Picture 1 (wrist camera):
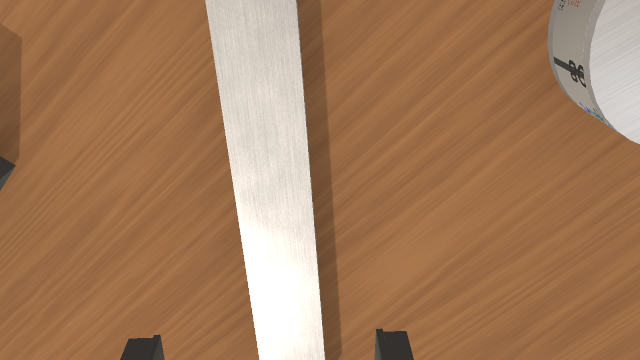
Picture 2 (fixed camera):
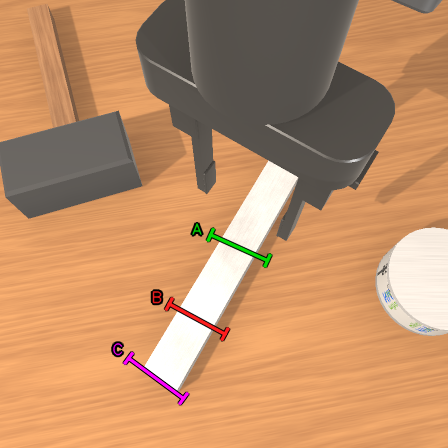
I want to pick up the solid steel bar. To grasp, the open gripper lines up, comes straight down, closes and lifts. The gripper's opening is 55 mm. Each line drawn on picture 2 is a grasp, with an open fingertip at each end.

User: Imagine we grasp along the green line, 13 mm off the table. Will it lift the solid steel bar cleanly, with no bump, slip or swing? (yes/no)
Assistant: yes

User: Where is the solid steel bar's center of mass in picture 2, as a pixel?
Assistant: [238, 247]
